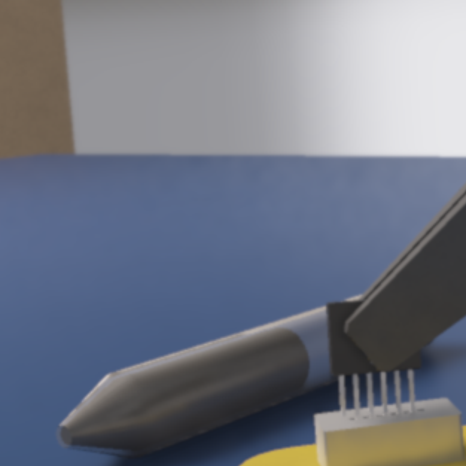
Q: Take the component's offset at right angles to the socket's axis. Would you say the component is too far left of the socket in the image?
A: Yes

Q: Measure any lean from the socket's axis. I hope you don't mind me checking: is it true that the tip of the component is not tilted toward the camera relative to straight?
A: No
